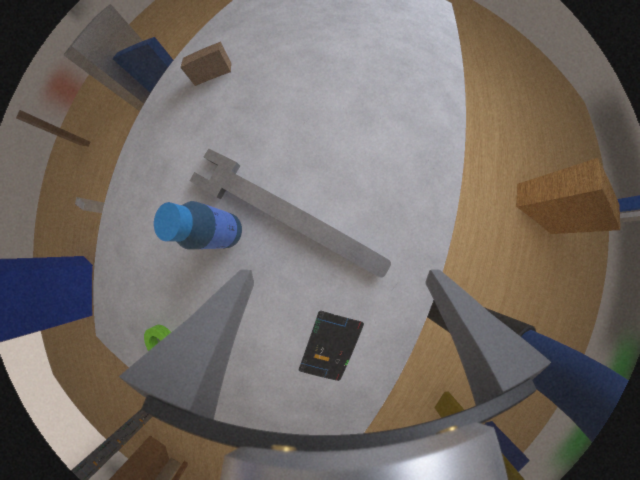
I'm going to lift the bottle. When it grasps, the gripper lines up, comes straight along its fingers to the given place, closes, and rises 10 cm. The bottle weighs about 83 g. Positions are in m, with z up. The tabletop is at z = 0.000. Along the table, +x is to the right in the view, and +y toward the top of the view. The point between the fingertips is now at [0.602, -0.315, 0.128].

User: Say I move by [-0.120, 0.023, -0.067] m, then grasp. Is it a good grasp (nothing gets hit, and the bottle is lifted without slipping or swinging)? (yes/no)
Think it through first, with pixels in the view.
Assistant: Open fingertips: [163, 235] and [240, 235]
Their height above the table: 0.061 m
Way in: clear.
The fingers overlap it by 0.022 m from their tips.
Width at the pads: 0.039 m
Once gripped, the pads press on it about 15° from head-on.
Weight: about 83 g
Center of mass: [205, 227]
The pads can hold that.
Answer: yes

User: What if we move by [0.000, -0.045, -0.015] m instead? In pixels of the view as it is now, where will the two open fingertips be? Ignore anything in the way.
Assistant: [265, 346] and [408, 344]

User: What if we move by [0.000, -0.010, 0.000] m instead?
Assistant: [254, 296] and [426, 295]

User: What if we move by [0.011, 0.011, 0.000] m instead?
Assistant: [273, 253] and [445, 253]

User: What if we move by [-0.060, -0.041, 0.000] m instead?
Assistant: [169, 335] and [308, 356]
